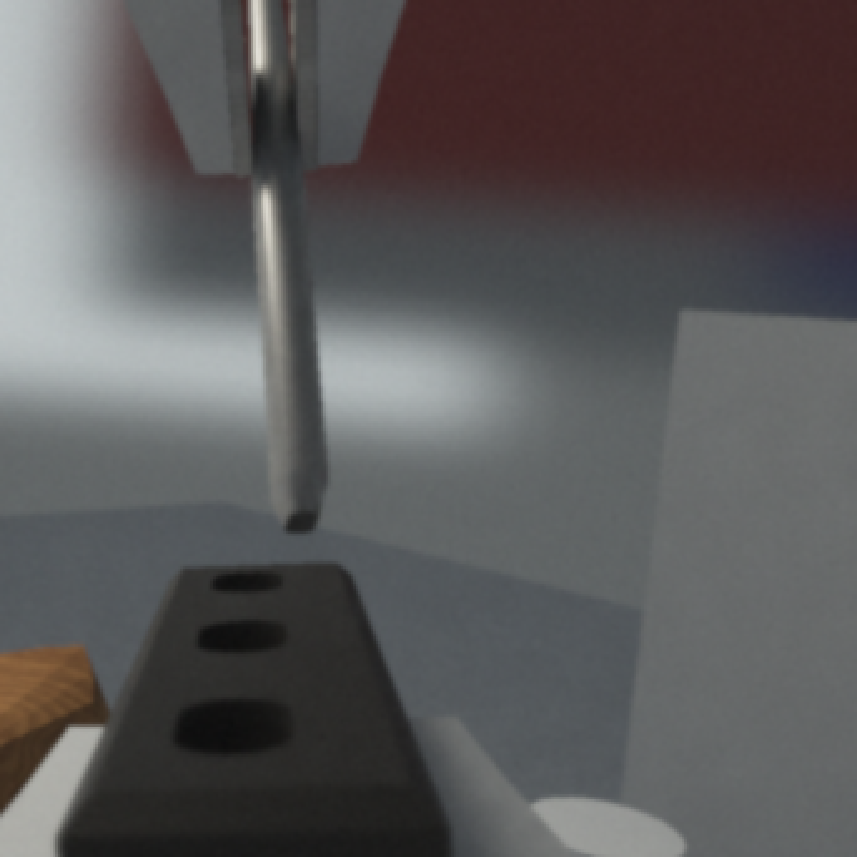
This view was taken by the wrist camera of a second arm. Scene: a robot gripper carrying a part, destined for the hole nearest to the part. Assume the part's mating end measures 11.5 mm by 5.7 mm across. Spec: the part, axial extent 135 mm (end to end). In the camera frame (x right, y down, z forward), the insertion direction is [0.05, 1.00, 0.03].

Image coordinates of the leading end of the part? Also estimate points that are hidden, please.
[301, 522]
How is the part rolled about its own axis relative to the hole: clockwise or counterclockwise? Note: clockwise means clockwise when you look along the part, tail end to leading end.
Counterclockwise
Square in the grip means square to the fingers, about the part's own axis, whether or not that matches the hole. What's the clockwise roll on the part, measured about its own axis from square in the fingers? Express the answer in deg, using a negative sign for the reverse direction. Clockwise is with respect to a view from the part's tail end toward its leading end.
-8
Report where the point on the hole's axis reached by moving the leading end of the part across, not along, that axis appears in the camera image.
[237, 534]
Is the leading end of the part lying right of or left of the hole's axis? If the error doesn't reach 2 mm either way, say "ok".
Right
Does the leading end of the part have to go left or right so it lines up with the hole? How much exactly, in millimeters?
Left, 6.9 mm
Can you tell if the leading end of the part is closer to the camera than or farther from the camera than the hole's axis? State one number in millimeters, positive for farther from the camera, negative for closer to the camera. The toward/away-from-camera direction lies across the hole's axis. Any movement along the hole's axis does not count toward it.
7.1
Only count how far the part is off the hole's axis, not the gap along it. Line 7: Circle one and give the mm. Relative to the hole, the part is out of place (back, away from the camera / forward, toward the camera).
Back, away from the camera, 7.1 mm
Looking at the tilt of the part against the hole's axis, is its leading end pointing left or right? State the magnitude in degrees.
Right, 1°
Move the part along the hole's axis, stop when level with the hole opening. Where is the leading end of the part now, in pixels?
[306, 619]
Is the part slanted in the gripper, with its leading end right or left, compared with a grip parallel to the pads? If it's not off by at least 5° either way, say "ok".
ok
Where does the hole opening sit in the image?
[242, 635]
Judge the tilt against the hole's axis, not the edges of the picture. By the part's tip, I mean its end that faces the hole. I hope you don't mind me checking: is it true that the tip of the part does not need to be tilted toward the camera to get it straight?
Yes
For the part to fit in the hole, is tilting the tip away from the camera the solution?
Yes
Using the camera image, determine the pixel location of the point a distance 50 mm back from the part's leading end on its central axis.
[275, 155]
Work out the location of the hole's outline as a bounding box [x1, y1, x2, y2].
[196, 620, 287, 652]
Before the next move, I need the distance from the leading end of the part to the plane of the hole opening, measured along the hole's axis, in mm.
10.6 mm
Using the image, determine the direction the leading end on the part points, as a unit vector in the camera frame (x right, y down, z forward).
[0.02, 0.89, -0.45]
